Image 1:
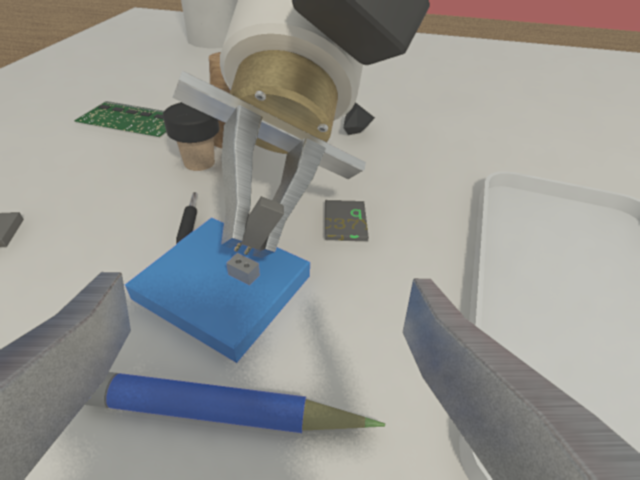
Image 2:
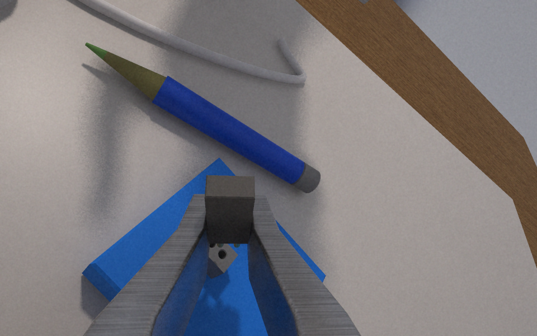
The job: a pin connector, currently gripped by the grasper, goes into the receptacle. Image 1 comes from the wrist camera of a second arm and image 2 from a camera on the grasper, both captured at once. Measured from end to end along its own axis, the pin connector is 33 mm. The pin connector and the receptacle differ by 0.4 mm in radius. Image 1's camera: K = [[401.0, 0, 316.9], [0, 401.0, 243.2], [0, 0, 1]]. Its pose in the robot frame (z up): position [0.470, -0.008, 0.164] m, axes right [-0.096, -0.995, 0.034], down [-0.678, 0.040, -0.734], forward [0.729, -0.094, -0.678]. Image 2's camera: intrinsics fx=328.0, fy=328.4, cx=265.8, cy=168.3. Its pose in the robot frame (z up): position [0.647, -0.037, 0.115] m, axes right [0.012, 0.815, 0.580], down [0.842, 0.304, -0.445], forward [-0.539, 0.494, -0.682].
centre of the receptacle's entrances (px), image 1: (242, 263)
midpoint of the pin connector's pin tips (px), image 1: (240, 251)
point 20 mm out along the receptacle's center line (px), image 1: (238, 232)
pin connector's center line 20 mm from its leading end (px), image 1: (259, 224)
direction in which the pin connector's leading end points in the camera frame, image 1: [-0.52, 0.62, 0.58]
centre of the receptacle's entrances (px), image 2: (217, 248)
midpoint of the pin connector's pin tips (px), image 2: (228, 244)
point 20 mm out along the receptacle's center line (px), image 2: (251, 229)
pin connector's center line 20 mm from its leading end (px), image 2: (229, 213)
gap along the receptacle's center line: 7.1 mm
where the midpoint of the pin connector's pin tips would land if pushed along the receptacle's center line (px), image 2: (217, 250)
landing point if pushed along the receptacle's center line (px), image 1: (242, 262)

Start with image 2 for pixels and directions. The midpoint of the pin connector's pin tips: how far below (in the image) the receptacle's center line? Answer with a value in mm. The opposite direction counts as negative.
0.6

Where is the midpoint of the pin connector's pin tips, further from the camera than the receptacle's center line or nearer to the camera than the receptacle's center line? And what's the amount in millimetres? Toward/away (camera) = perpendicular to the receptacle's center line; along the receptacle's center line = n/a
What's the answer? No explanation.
nearer, 0.3 mm

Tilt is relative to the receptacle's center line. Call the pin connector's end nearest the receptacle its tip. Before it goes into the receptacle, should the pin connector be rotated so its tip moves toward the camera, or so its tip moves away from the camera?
It should be rotated so its tip moves toward the camera.

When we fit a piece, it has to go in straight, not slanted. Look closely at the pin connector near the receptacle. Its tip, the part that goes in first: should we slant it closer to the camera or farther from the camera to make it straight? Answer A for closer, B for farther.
A

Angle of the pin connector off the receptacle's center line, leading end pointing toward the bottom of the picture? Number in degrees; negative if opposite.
20

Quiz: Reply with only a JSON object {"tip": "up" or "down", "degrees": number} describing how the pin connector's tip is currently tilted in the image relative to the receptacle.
{"tip": "down", "degrees": 20}

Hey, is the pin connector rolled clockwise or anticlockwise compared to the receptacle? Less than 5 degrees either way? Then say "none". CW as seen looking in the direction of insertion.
anticlockwise

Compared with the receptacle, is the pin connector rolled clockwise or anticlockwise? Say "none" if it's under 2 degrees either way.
anticlockwise

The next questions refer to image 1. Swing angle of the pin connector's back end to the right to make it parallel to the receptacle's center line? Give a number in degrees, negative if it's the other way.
-29

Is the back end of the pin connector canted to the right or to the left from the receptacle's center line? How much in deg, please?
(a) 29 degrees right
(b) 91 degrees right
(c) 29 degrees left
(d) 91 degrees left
a

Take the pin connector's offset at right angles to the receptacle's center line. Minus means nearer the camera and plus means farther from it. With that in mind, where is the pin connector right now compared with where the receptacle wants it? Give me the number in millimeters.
+0.7 mm

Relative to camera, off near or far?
Far
